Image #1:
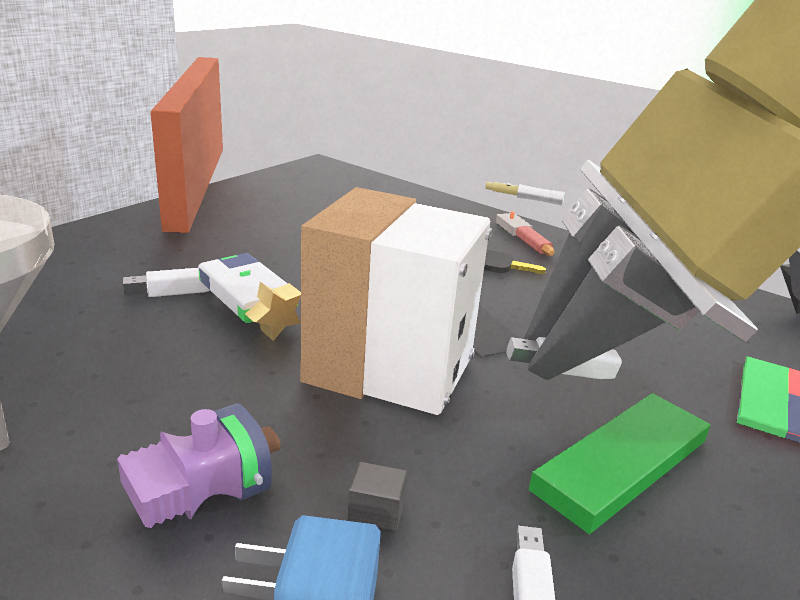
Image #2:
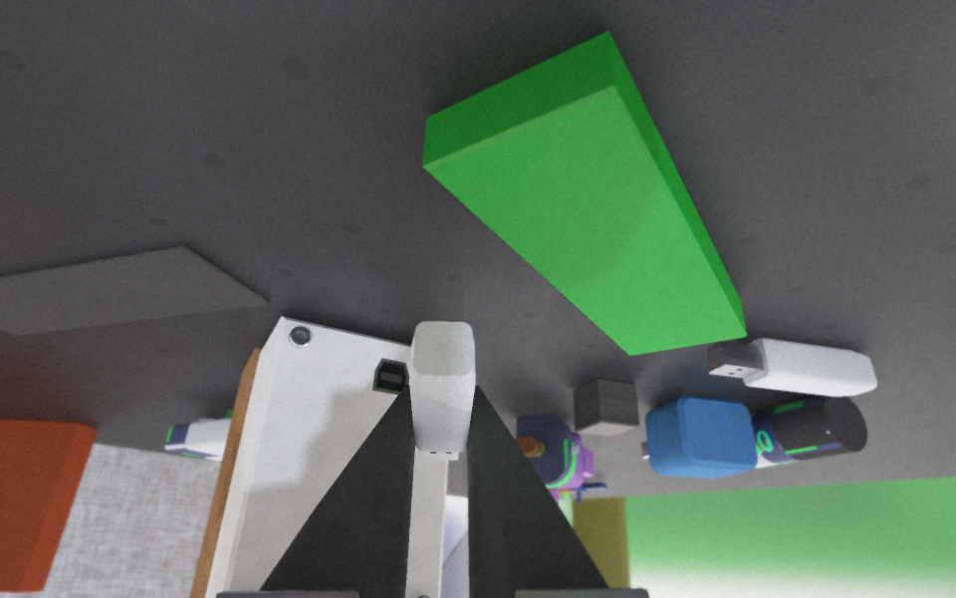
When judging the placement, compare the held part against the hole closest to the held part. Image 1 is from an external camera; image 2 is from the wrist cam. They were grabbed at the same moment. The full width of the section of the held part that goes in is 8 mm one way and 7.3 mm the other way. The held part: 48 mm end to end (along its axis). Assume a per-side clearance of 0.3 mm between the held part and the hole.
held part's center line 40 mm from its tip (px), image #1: [597, 362]
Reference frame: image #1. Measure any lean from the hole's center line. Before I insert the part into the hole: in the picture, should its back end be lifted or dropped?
Dropped
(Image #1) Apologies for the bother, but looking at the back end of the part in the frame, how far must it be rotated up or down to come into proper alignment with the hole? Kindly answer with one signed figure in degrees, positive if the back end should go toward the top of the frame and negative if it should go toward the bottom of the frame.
-5°
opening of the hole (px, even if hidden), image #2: [382, 461]
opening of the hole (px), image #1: [461, 327]
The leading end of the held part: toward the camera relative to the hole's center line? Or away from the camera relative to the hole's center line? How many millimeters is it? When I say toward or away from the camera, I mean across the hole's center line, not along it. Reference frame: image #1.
toward, 4.5 mm
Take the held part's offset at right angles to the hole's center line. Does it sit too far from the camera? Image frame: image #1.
No.
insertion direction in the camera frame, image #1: [-0.93, -0.22, 0.28]
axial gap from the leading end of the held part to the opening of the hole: 23.2 mm
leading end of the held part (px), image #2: [441, 445]
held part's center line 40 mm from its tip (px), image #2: [442, 368]
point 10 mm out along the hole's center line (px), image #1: [483, 332]
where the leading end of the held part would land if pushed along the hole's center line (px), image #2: [404, 458]
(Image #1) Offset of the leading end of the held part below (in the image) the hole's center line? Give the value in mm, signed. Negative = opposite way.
4.4
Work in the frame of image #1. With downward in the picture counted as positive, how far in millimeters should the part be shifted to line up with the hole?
-4.4 mm
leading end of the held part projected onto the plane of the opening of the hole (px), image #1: [457, 336]
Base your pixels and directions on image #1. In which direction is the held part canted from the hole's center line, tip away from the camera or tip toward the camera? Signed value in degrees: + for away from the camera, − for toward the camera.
-26
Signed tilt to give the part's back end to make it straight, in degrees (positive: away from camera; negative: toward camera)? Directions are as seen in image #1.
-26°
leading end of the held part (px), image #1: [510, 349]
